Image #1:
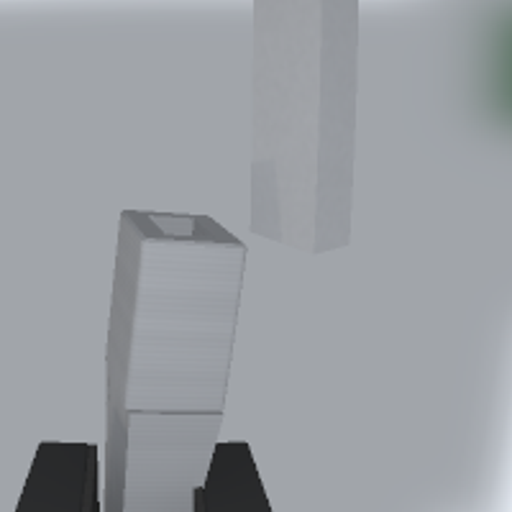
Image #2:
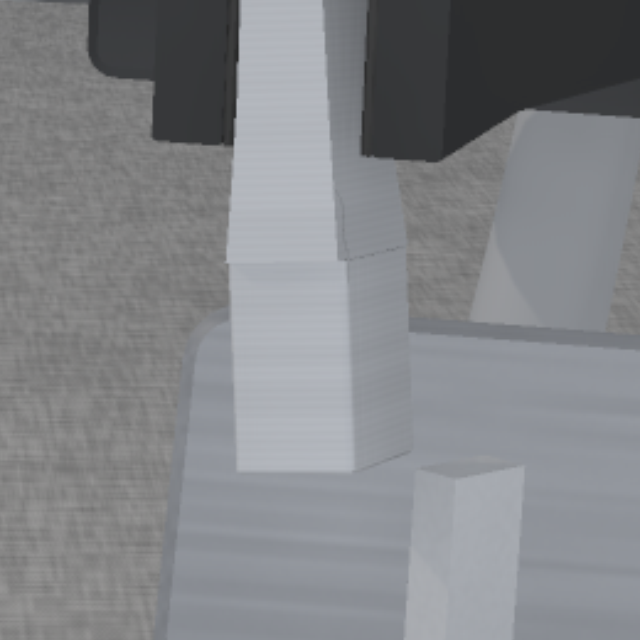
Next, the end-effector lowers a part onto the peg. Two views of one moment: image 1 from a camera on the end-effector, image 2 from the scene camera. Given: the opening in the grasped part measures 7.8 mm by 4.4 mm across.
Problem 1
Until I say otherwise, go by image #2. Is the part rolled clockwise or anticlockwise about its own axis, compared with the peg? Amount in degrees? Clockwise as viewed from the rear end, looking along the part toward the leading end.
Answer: anticlockwise, 24°

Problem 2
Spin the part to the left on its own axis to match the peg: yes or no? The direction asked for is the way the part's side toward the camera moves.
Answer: yes
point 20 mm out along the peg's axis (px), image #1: [286, 453]
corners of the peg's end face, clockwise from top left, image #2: [415, 468], [485, 454], [525, 465], [455, 479]
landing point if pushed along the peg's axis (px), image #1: [180, 213]

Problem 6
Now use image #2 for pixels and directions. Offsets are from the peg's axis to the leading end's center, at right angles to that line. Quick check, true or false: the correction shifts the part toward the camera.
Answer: False

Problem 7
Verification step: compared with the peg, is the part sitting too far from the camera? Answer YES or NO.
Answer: NO

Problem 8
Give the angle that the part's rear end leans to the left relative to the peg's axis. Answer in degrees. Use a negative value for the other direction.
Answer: 6

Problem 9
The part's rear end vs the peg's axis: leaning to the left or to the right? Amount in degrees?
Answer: left, 6°
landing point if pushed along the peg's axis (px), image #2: [325, 479]
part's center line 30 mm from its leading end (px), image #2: [310, 42]

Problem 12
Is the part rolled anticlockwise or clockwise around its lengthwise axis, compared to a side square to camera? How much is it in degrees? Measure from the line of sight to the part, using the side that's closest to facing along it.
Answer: clockwise, 22°
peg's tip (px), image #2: [470, 466]
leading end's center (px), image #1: [180, 225]
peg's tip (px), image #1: [298, 238]
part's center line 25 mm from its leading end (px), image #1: [149, 477]
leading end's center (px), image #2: [326, 463]
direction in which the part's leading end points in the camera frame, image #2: [0.03, 1.00, 0.04]
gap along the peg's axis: 1.1 mm
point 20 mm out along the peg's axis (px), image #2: [489, 197]

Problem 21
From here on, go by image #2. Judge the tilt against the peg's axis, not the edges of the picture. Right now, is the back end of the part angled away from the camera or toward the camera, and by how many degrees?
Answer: Away from the camera, 6 degrees

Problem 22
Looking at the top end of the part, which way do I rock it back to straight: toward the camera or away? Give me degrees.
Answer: Toward the camera, 6°
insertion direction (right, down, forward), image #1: [-0.01, -0.97, -0.26]

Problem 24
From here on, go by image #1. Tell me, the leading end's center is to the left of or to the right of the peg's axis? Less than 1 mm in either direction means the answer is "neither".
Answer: left

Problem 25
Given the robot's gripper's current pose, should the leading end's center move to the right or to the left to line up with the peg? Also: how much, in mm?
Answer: right, 9.9 mm
